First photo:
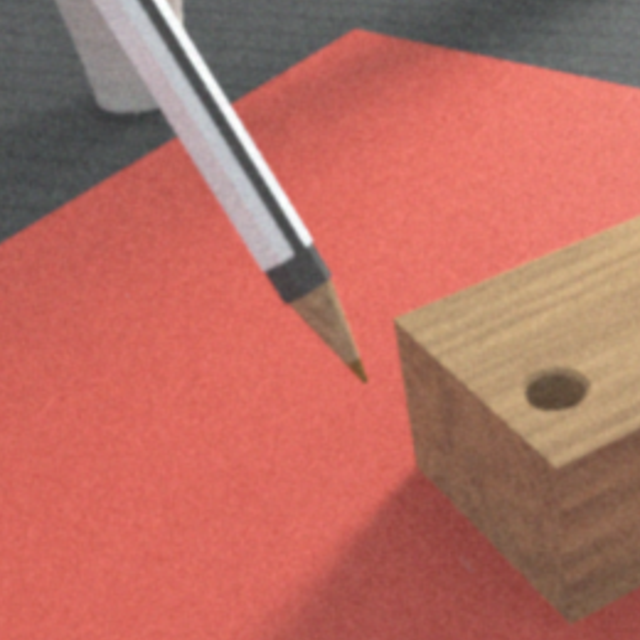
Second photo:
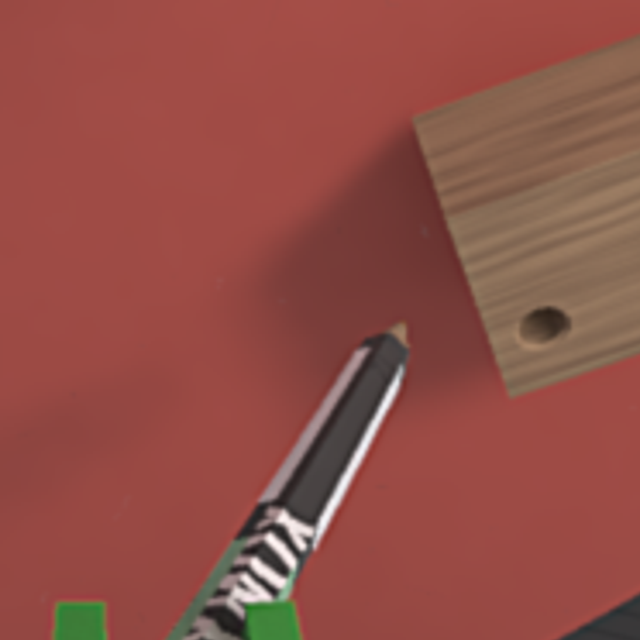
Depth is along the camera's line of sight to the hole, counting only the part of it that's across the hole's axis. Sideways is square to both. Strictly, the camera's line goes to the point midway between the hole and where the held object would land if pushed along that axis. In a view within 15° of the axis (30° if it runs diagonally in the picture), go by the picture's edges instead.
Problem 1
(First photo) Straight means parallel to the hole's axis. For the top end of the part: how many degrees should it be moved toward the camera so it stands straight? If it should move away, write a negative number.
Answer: +22°
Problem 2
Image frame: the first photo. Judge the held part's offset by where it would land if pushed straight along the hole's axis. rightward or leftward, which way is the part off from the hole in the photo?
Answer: leftward
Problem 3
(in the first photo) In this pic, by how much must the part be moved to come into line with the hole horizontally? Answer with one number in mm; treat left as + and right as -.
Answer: -33.1 mm
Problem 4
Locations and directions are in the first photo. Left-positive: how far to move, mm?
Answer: -33.1 mm
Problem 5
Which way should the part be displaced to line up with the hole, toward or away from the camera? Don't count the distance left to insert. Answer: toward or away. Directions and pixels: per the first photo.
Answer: toward
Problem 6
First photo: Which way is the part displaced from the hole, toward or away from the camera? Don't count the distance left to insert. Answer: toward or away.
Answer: away
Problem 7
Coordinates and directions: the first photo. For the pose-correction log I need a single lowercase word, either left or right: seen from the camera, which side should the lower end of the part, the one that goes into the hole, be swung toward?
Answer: left
